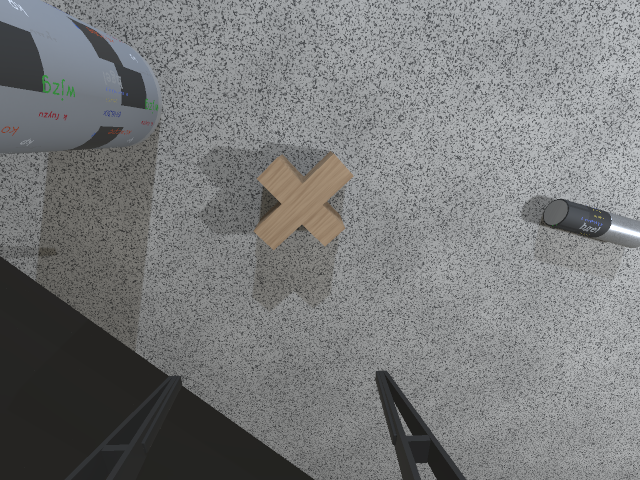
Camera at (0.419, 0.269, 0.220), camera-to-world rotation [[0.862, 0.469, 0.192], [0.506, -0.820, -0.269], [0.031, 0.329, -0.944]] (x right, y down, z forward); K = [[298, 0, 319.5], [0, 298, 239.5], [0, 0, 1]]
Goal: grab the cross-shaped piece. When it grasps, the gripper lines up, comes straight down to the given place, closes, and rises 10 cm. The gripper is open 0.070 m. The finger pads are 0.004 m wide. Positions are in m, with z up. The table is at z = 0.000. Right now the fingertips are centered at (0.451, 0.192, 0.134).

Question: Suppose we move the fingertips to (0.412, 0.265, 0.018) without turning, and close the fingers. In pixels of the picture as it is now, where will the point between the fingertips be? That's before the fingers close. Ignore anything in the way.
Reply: (297, 136)

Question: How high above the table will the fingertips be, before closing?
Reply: 0.018 m

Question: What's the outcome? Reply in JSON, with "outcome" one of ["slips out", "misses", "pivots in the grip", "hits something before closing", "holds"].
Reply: {"outcome": "misses"}

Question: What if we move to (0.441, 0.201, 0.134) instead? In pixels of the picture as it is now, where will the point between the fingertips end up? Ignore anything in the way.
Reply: (266, 348)
